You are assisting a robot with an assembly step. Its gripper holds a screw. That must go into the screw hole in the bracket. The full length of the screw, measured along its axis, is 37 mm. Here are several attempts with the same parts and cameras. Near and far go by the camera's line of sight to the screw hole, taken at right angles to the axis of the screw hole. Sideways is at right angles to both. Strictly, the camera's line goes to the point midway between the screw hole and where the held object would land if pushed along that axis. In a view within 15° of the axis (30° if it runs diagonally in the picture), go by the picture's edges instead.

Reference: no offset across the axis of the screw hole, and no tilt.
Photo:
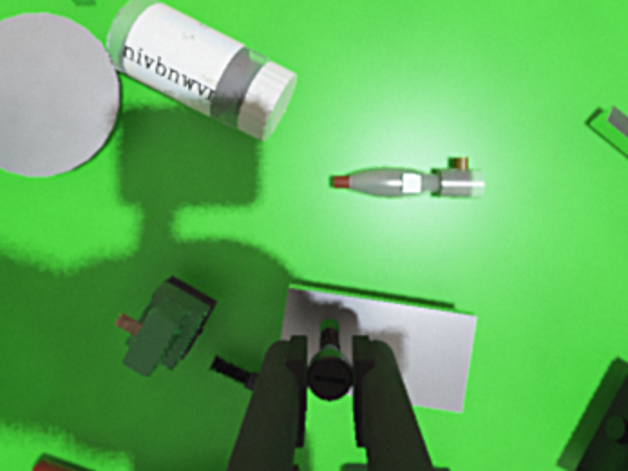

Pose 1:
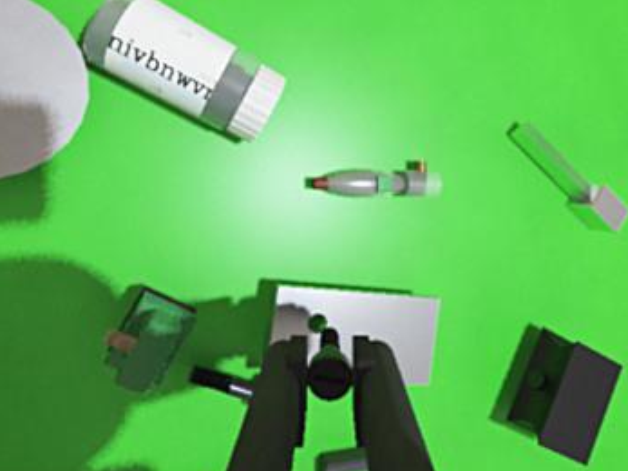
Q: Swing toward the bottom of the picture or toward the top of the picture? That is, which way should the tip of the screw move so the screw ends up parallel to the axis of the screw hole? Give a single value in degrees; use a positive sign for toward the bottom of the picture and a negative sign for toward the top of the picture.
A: +1
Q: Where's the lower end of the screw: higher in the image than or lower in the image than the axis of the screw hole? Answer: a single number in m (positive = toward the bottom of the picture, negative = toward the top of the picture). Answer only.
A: -0.0004
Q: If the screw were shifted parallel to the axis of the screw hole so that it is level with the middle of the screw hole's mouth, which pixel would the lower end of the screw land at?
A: (317, 322)

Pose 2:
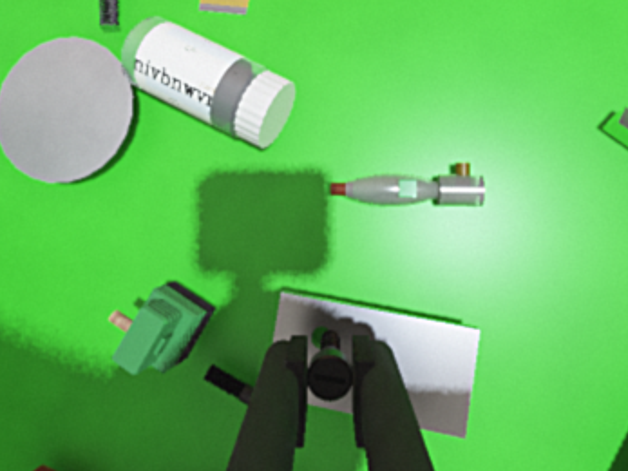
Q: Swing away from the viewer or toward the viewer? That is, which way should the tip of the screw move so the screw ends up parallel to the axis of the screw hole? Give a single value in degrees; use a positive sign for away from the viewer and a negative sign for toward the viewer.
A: +1
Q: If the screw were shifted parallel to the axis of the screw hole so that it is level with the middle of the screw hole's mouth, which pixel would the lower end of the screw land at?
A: (330, 338)

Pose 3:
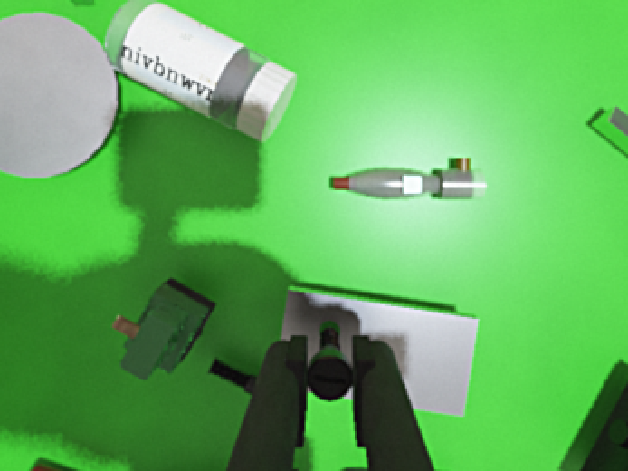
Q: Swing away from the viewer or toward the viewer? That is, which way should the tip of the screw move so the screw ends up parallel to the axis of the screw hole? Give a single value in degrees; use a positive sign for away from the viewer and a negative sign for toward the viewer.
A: 0
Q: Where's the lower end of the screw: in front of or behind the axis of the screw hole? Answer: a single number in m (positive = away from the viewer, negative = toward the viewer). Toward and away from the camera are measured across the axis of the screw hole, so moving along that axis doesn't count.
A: -0.0002
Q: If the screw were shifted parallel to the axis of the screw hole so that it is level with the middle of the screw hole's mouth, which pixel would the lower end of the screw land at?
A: (329, 331)

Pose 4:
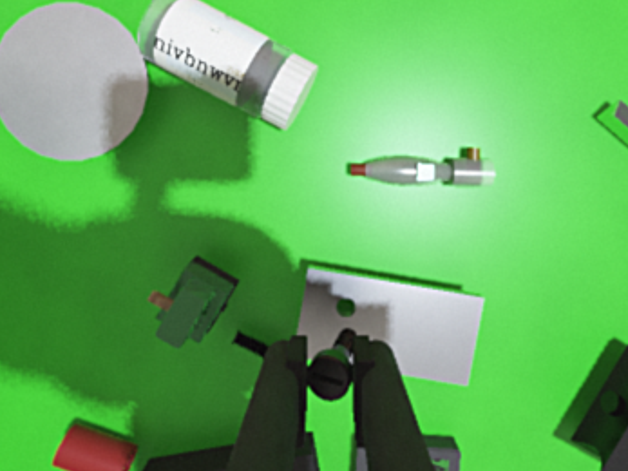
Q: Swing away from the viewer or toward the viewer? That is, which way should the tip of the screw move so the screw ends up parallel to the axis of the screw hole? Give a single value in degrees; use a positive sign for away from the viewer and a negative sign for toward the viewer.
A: -4
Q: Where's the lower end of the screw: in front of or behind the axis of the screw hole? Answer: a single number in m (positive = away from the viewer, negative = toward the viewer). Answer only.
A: +0.0044
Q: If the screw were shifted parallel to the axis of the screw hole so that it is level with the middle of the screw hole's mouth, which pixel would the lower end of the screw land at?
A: (346, 317)
